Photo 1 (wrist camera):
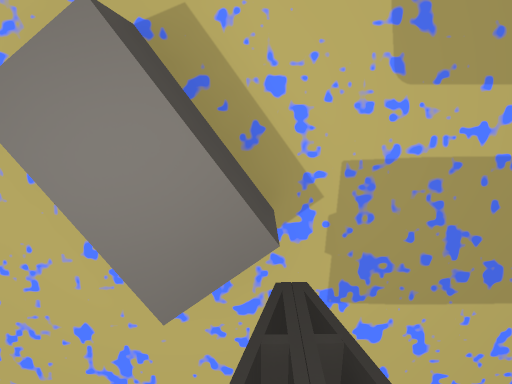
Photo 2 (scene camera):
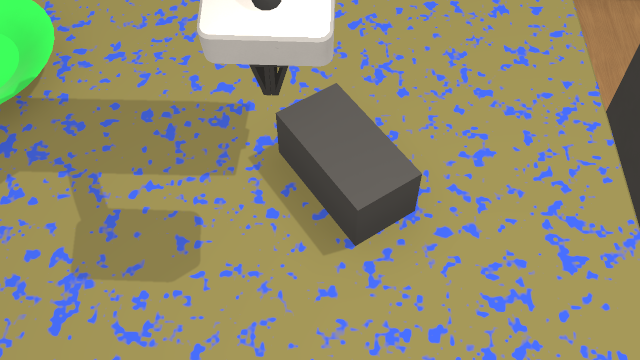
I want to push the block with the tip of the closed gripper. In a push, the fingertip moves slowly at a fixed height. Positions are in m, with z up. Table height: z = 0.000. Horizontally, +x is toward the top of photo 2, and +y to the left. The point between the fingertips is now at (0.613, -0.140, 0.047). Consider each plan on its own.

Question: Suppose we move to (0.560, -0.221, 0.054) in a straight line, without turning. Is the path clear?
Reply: Yes

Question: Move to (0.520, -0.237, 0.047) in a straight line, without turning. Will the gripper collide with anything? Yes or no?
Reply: No

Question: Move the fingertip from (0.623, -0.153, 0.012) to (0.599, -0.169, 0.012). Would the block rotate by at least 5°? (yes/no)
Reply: no
